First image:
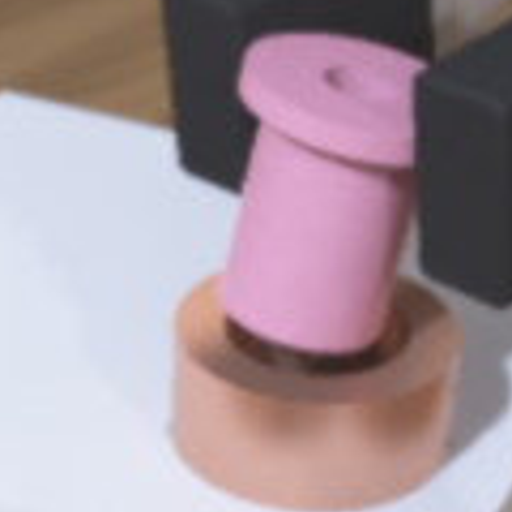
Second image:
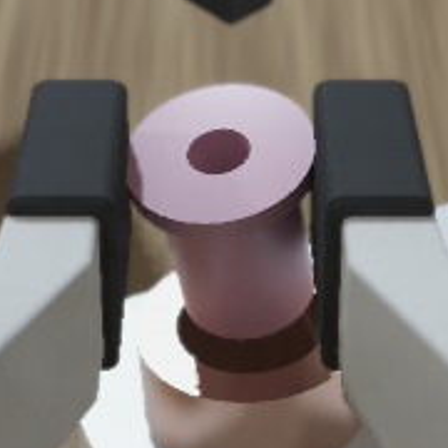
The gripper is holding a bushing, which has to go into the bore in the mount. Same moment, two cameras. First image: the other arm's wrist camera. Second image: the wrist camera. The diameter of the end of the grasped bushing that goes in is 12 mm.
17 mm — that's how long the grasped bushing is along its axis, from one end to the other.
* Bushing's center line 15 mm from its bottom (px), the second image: (223, 170)
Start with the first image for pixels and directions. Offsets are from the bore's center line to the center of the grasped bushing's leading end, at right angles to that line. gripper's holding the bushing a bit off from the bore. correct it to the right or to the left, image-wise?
to the right
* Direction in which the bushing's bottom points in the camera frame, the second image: [0.15, 0.71, 0.69]
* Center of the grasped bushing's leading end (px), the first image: (299, 308)
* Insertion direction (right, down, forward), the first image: [-0.04, 0.82, 0.58]
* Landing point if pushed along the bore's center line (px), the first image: (297, 336)
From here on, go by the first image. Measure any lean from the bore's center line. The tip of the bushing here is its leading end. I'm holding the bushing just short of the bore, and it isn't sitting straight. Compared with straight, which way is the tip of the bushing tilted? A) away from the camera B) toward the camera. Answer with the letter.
B
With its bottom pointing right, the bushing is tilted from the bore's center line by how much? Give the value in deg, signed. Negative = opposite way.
-10
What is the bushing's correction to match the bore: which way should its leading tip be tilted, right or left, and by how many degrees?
Right, 10 degrees
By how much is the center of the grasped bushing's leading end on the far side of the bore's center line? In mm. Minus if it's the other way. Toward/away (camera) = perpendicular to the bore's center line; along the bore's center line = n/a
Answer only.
-1.6
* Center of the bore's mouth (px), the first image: (316, 326)
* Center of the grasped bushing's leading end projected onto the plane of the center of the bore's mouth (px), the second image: (249, 306)
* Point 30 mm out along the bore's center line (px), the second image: (231, 34)
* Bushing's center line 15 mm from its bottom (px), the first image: (352, 115)
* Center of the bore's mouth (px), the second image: (251, 322)
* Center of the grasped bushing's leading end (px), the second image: (248, 286)
